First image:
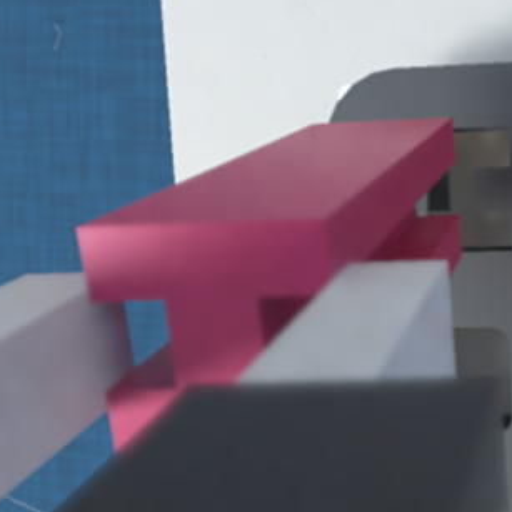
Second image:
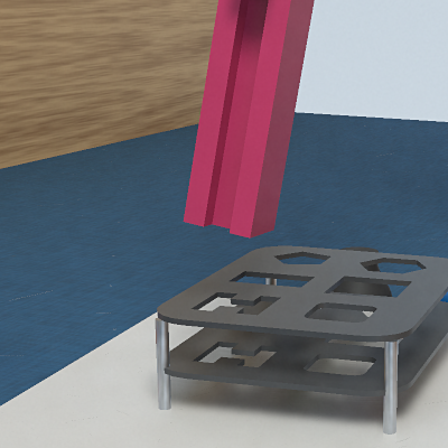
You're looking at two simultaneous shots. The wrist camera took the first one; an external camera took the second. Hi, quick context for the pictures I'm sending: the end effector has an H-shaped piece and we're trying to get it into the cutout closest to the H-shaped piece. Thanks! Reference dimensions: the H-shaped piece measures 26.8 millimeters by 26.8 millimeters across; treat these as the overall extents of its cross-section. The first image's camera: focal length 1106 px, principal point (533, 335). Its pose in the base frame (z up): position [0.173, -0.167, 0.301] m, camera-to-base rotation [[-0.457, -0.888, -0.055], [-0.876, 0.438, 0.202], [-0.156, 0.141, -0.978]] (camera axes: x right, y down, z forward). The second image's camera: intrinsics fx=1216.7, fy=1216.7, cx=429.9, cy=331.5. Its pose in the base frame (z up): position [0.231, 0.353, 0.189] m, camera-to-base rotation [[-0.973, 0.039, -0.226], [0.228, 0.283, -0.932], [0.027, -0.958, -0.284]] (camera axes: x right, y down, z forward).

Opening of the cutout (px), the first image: (450, 190)
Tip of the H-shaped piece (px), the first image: (388, 190)
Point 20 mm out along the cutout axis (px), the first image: (427, 192)
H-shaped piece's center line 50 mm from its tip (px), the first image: (324, 247)
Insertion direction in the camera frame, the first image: [0.16, -0.14, 0.98]
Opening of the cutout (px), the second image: (236, 303)
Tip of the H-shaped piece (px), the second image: (229, 226)
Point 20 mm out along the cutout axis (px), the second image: (236, 253)
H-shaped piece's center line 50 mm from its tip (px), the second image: (251, 96)
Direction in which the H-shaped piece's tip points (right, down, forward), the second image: [-0.20, 0.95, 0.23]
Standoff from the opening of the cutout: 31.9 mm
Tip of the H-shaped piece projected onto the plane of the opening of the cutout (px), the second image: (231, 306)
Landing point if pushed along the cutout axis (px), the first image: (429, 188)

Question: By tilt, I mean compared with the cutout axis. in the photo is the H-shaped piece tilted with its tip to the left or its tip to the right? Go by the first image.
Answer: left

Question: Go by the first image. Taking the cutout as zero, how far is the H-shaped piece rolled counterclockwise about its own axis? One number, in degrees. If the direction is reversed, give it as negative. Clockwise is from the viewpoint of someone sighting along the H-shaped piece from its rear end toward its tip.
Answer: 0.0

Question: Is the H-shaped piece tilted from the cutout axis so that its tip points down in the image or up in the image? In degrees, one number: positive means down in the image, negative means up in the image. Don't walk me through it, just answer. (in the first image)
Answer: -9.1

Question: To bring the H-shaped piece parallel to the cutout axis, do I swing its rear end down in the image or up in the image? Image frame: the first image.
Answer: Up

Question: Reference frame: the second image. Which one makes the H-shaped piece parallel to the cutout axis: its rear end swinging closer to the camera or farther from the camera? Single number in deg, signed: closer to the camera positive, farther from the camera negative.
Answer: 1.1

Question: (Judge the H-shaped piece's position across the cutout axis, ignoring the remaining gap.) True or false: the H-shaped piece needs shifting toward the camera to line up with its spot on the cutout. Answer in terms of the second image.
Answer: False

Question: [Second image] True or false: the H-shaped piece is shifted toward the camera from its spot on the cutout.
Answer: True
